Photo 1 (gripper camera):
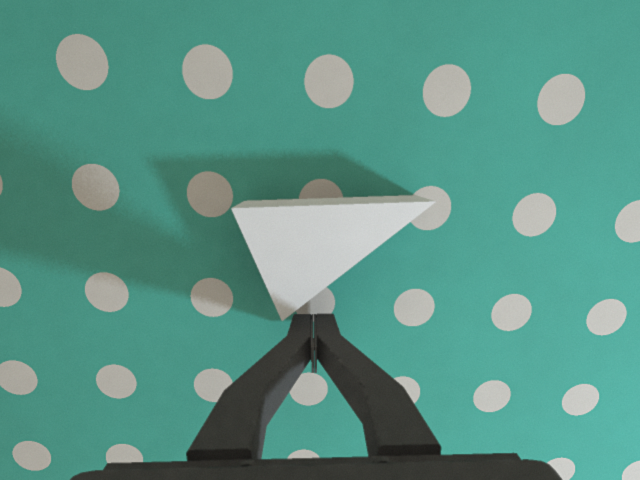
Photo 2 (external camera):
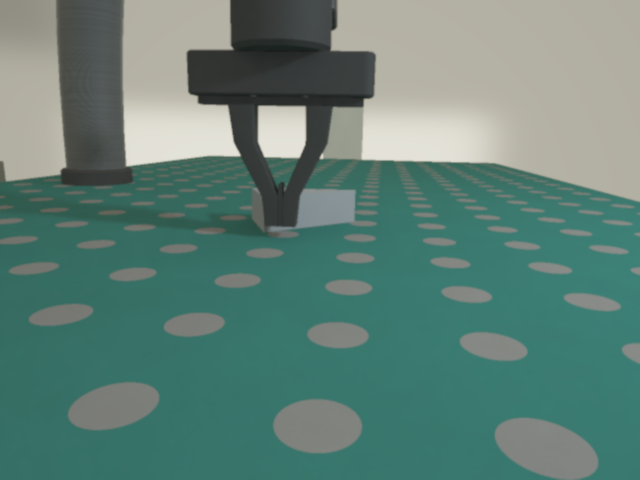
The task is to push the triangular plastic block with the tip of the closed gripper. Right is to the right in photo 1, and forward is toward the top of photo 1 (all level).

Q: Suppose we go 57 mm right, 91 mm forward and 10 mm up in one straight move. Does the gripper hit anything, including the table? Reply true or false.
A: true
